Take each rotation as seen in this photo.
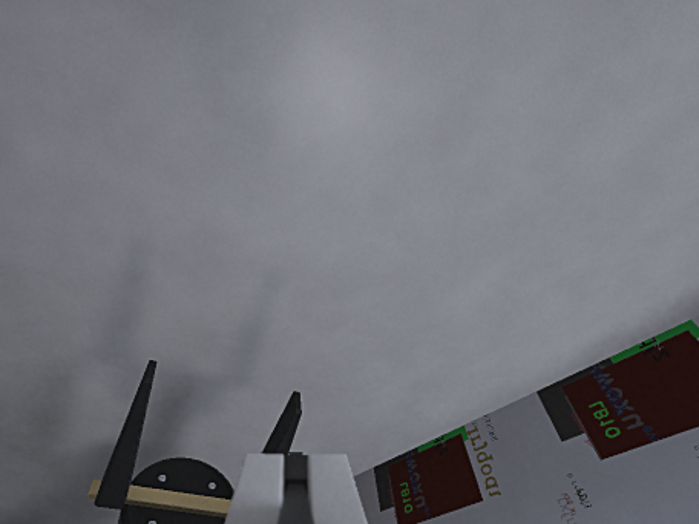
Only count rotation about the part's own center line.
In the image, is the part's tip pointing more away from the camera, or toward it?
Away
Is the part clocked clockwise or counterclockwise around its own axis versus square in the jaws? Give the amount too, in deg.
0 deg
